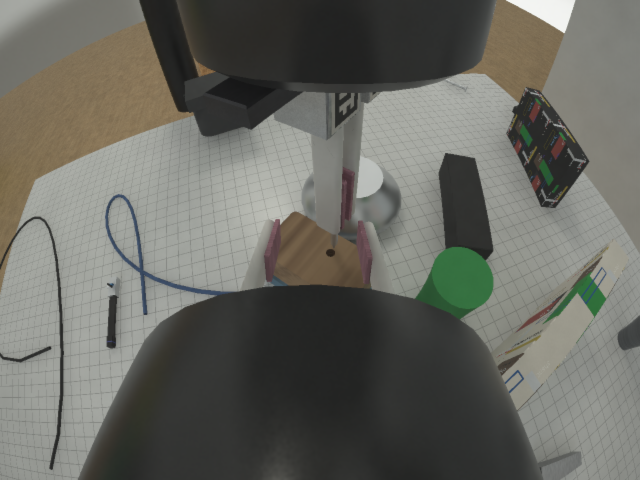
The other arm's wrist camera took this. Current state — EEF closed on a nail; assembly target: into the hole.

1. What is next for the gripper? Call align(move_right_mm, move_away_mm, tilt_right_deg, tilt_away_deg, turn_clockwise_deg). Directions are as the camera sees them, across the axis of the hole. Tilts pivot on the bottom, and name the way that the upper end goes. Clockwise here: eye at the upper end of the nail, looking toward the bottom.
align(-1.8, -3.1, 0, -1, 0)

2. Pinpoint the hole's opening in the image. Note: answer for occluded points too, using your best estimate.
(330, 252)

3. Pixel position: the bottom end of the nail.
(333, 247)

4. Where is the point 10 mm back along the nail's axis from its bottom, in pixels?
(334, 237)

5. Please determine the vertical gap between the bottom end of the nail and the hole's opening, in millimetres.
0 mm

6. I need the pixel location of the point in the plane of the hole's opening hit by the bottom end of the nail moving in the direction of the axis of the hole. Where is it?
(333, 247)
